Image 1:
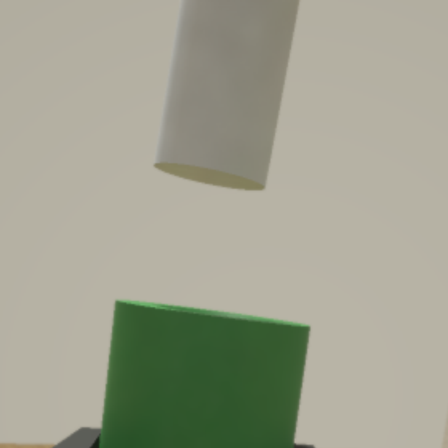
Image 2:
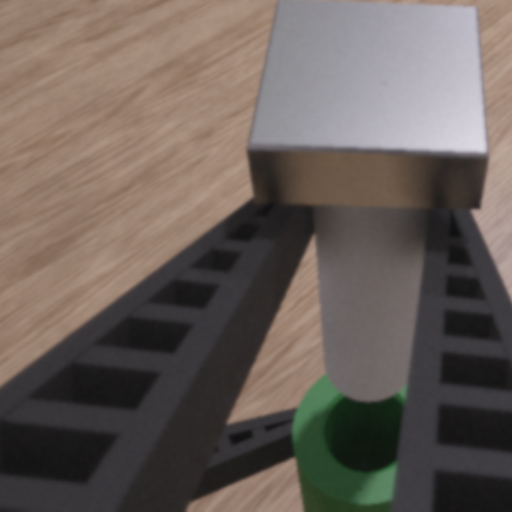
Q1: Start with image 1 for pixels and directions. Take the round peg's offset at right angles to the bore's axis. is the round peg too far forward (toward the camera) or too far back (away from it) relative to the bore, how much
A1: too far back, 2.2 mm
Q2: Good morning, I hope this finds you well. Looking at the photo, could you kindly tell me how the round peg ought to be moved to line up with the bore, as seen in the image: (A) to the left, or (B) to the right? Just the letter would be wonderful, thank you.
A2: B
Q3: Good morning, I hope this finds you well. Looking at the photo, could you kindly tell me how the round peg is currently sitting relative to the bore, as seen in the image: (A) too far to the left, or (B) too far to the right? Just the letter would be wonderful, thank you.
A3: A
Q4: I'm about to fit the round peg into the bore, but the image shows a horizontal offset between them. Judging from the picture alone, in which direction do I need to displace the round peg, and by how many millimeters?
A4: Right, 3.5 mm.
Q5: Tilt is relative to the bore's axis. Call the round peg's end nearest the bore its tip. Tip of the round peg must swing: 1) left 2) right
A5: 2
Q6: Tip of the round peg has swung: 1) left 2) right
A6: 1
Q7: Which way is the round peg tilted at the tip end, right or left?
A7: Left
